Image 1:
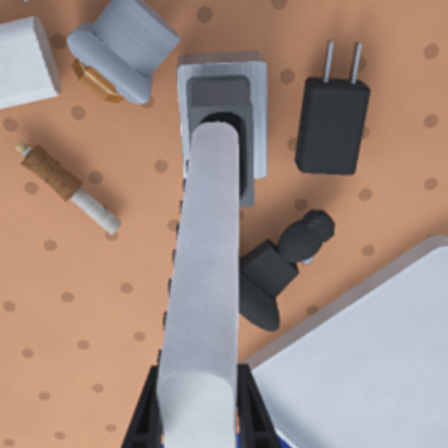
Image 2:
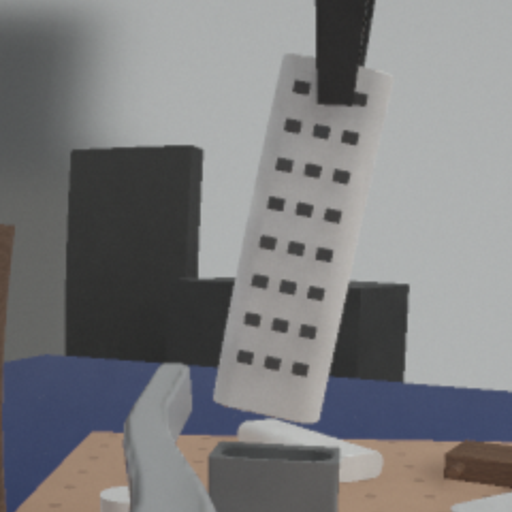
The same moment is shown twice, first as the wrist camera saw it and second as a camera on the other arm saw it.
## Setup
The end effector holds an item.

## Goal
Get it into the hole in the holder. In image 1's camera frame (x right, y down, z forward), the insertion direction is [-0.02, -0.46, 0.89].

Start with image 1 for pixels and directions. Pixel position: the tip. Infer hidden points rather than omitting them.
(216, 164)
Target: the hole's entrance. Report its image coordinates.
(223, 158)
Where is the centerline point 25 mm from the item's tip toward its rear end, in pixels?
(213, 203)
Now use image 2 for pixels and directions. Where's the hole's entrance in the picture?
(276, 452)
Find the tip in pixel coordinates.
(266, 408)
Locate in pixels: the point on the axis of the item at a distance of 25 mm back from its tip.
(281, 333)
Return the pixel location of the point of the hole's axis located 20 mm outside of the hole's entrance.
(278, 392)
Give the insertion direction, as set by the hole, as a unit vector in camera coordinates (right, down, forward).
[-0.05, 0.99, 0.15]
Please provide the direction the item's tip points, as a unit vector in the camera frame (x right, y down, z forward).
[-0.22, 0.95, 0.22]
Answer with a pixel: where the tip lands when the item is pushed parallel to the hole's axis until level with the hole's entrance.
(264, 453)
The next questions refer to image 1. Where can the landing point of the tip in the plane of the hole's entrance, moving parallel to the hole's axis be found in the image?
(214, 151)
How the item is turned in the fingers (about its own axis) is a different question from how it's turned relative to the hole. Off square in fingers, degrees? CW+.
-2°
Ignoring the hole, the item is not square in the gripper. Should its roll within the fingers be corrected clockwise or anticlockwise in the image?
Clockwise
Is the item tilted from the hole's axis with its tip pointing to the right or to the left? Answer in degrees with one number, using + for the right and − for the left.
5
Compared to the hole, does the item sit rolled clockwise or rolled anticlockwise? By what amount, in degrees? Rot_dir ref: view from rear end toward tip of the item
1° clockwise
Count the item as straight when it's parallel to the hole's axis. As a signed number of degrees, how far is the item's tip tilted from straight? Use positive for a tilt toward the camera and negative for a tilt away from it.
+9°
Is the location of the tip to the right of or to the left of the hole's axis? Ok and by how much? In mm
3.0 mm left
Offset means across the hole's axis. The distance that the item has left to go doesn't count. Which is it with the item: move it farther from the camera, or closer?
Move it farther from the camera, 3.6 mm.
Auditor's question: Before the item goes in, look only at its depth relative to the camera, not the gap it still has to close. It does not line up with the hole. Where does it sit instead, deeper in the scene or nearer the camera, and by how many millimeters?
Nearer the camera, 3.6 mm
